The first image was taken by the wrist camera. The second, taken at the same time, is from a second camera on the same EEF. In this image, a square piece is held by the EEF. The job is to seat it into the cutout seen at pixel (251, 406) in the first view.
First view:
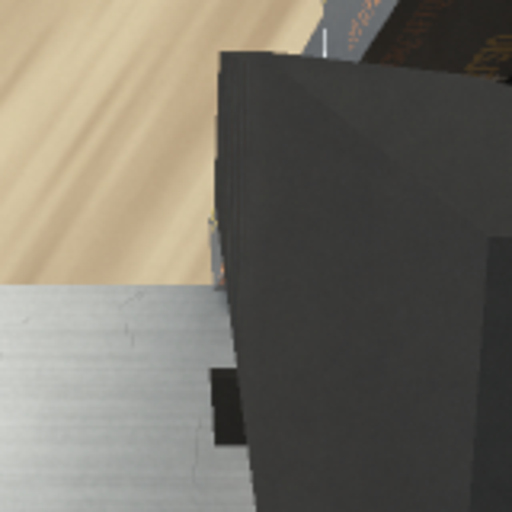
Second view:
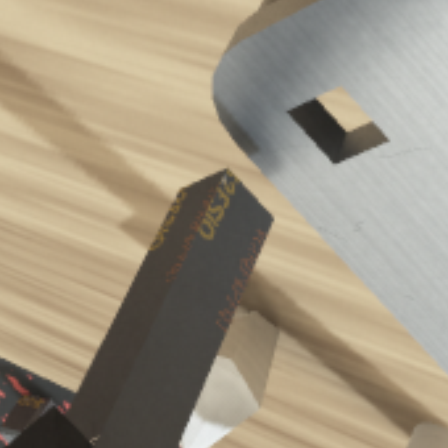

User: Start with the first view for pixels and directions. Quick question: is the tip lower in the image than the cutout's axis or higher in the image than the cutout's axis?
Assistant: higher

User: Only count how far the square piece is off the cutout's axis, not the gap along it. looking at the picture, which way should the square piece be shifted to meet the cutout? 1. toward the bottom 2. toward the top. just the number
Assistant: 1

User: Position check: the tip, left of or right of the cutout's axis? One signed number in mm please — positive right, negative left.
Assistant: -0.2
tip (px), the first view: (248, 254)
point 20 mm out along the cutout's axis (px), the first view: (290, 367)
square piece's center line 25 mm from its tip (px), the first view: (298, 181)
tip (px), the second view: (227, 202)
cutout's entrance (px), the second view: (337, 126)
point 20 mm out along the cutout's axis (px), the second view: (280, 267)
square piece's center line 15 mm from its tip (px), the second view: (177, 308)
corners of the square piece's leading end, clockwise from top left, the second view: (180, 188), (228, 166), (275, 217), (225, 237)
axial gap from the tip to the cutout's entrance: 5.1 mm
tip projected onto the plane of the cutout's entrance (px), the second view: (242, 170)
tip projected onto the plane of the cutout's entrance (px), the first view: (239, 266)
